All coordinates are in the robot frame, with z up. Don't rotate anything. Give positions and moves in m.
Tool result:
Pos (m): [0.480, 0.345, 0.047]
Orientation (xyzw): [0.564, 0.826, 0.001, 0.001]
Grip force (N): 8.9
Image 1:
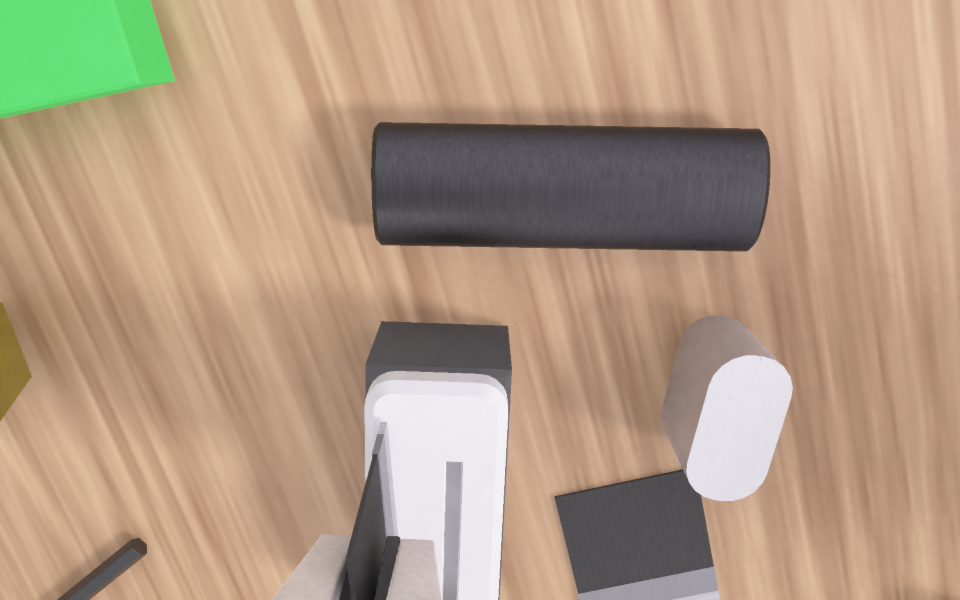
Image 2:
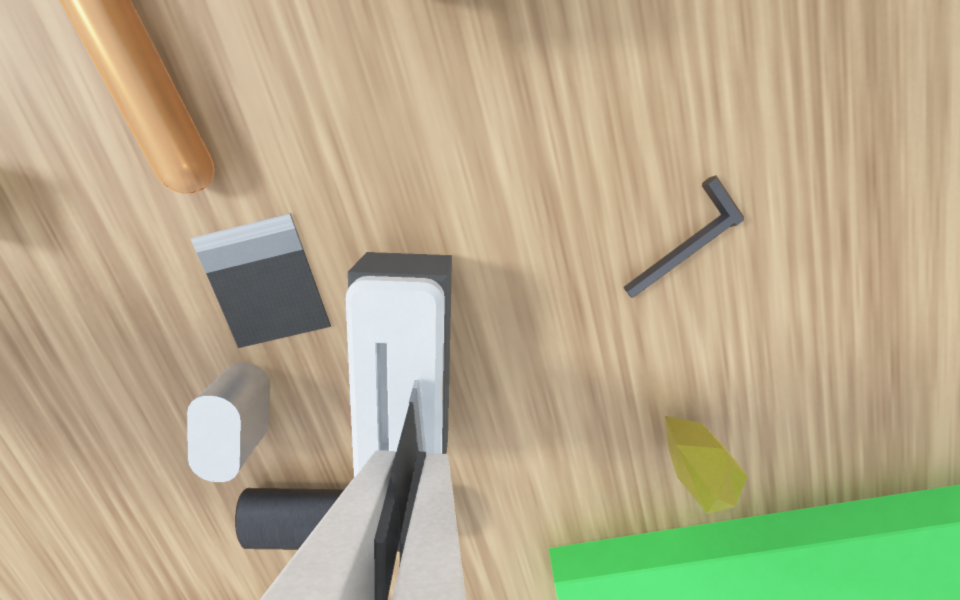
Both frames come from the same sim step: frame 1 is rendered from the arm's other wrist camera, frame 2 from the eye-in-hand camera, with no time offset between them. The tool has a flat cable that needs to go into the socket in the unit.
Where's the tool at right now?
[0.480, 0.345, 0.047]

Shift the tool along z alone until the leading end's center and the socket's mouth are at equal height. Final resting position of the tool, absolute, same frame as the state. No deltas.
[0.480, 0.345, 0.046]

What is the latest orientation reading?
[0.564, 0.826, 0.001, 0.001]
